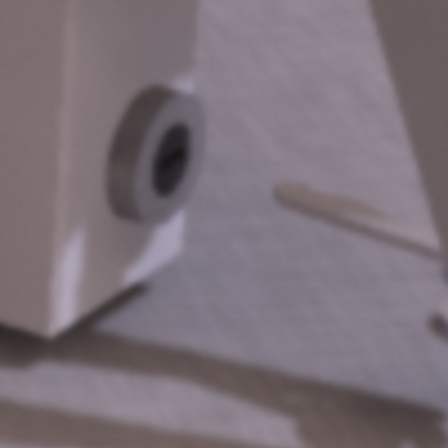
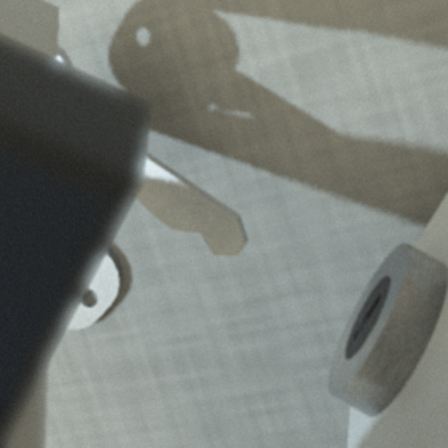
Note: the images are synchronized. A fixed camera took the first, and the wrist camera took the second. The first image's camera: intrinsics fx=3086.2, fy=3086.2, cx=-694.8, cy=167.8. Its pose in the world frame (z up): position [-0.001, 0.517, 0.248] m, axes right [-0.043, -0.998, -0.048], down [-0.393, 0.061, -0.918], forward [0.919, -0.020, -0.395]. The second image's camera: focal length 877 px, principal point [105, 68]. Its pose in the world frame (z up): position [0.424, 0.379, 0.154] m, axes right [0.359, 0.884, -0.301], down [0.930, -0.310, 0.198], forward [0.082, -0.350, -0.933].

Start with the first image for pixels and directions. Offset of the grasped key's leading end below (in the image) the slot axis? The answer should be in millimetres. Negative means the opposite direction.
0.2
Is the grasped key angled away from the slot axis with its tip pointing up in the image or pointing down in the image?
Up
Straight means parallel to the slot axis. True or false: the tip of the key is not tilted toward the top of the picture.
False
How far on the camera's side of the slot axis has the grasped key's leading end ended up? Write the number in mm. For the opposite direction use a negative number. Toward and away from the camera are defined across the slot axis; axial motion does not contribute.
-0.1
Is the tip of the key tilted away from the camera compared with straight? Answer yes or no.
yes
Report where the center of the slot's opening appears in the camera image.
[171, 160]
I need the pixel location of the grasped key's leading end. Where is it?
[277, 189]
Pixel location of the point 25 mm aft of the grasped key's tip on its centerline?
[411, 235]
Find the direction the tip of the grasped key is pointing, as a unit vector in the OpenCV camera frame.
[-0.65, -0.30, 0.70]
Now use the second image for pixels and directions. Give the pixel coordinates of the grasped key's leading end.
[243, 247]
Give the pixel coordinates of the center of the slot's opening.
[367, 317]
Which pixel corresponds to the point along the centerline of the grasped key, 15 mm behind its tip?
[158, 189]
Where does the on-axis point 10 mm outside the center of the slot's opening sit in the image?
[303, 281]
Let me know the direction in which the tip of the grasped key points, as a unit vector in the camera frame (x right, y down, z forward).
[0.82, 0.54, -0.18]
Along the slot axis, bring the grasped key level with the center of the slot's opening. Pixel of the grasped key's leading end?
[367, 316]
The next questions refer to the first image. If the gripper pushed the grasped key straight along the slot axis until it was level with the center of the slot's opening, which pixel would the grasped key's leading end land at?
[171, 161]
